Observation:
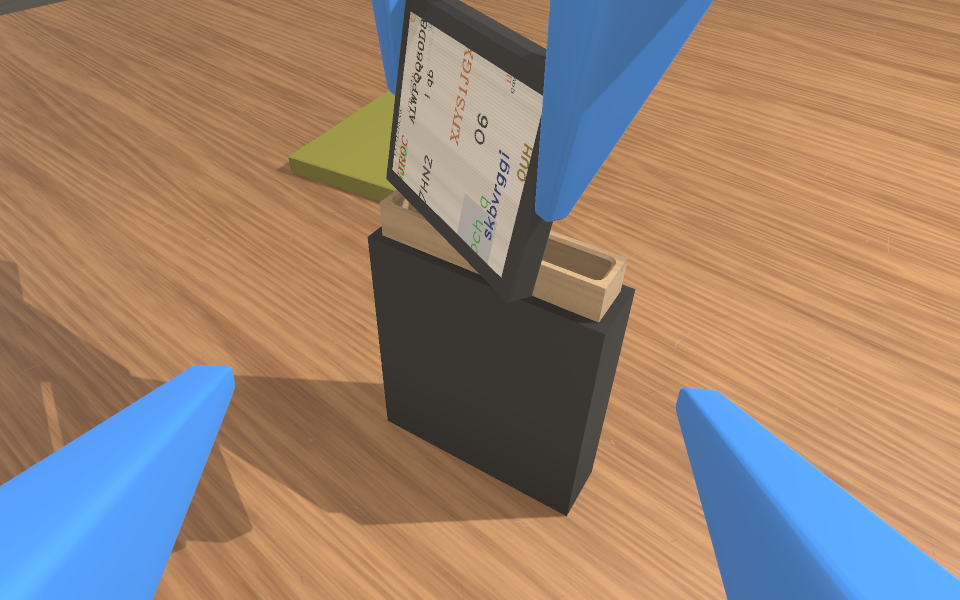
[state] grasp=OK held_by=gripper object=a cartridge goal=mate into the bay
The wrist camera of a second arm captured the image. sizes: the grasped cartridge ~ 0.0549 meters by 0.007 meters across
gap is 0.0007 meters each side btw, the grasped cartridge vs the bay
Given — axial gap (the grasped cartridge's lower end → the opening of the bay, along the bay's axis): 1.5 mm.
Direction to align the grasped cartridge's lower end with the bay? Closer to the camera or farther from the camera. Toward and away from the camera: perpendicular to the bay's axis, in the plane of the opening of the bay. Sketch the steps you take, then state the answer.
Leading end at [451, 235], bay at [497, 229]
Gap along the axis ≈ 1.5 mm
Pushed straight in, it lands at [451, 240]
Its miss has a component of 12.4 px closer to the camera
Scale that way ≈ 2.51 px/mm
Offset = 12.4 / 2.51 = 4.9 mm
Answer: Farther
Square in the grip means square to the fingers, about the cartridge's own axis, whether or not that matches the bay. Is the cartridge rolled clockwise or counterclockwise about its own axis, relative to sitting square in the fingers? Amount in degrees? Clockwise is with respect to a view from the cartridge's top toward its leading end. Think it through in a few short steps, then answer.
Across its leading end, its midline runs from [442, 236] to [459, 233]
Square in the fingers, that would run from [442, 236] to [459, 233]
So it's rolled about 0°
Answer: 0°
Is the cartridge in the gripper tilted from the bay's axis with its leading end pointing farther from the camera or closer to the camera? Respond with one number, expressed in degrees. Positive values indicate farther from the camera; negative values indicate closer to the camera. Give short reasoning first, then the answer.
If it were straight, the cartridge would be seen about 54° from end-on
It's seen about 60° from end-on
Its top leans 60 - 54 = 6° farther from the camera, so its leading end points closer to the camera
Answer: -6
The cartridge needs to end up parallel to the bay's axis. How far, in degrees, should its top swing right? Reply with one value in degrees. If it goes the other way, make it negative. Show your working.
Leading end at [451, 235]
30 mm back along its center line: [474, 109]
If it were straight, that would be at [450, 113]
The difference has a component of 23.2 px right
At about 4.95 px/mm, that's 23.2 / 4.95 = 4.7 mm
Its top leans asin(4.7 / 30) = 9° that way, so its leading end points left
Answer: -9
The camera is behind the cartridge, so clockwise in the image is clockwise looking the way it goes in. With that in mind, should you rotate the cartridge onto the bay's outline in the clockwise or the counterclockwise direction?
Rotate it in the counterclockwise direction.
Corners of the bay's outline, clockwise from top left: [391, 201], [411, 186], [615, 259], [600, 279]
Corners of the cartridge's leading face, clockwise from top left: [390, 183], [406, 181], [525, 298], [507, 303]
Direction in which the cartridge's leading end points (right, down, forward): [-0.18, 0.79, 0.58]
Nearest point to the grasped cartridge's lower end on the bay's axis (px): [498, 223]
